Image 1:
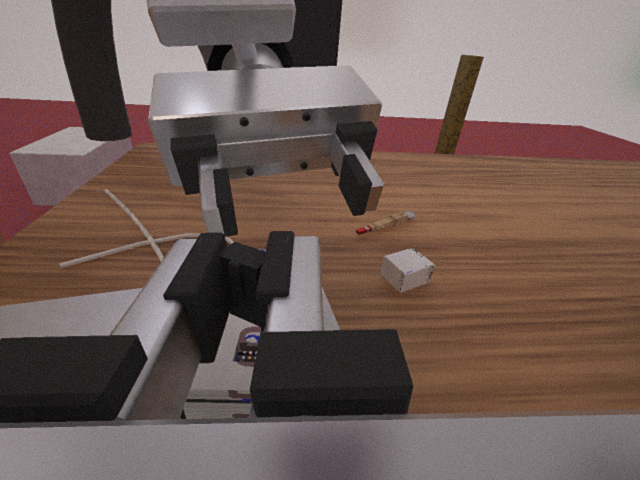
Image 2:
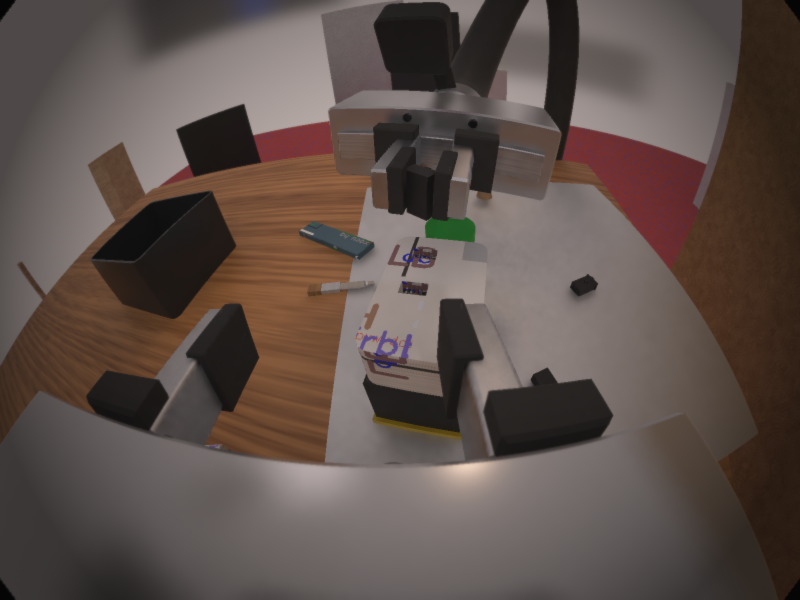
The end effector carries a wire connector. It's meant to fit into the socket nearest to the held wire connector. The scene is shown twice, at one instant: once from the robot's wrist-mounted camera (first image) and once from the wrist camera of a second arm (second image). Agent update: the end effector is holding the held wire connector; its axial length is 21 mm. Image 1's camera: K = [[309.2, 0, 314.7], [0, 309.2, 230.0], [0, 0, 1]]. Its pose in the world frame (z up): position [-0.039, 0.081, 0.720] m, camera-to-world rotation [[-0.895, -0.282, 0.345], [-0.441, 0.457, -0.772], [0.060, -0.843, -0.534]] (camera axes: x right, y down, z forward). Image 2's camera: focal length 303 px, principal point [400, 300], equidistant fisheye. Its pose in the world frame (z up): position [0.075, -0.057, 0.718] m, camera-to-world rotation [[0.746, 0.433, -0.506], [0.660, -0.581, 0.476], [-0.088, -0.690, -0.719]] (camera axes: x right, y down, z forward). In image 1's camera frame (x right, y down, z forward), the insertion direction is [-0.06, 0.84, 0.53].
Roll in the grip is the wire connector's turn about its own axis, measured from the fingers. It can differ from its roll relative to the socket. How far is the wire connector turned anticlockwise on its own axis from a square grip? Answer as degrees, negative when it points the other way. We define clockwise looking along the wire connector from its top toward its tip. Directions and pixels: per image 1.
-28
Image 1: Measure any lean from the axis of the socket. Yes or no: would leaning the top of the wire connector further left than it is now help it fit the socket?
no
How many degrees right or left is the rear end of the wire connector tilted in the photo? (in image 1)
3° left.
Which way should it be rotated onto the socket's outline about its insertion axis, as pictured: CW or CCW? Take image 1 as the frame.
CCW
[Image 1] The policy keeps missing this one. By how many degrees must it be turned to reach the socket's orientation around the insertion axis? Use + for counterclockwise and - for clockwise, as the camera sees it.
28°
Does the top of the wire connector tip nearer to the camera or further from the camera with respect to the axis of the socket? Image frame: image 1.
further
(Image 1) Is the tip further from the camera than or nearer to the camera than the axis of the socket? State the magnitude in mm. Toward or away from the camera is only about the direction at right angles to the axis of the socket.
2.1 mm nearer
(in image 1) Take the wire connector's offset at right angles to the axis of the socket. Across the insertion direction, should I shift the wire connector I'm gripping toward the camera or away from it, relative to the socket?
I should shift it away from the camera.
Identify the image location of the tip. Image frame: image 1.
[252, 313]
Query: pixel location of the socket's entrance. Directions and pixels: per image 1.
[253, 352]
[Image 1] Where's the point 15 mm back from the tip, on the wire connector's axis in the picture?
[247, 272]
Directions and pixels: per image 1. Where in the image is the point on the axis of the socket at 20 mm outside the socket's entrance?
[249, 309]
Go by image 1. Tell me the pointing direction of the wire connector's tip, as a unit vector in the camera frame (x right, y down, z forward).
[-0.01, 0.86, 0.51]
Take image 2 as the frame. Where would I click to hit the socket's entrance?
[424, 253]
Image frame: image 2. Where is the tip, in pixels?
[421, 214]
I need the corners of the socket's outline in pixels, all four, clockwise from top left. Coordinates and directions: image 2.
[414, 247], [438, 250], [435, 259], [410, 257]
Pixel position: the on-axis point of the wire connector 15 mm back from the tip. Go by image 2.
[420, 183]
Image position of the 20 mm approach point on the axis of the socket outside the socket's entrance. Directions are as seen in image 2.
[422, 216]
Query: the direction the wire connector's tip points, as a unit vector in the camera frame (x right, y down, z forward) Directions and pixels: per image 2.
[0.04, 0.66, 0.75]
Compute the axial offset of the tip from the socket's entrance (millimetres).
20.2
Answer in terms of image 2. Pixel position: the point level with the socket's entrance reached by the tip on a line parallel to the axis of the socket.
[423, 250]
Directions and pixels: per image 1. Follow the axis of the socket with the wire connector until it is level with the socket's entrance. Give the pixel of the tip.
[255, 357]
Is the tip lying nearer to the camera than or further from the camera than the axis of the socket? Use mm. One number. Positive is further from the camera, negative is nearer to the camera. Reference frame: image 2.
+2.1
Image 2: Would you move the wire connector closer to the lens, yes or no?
Yes
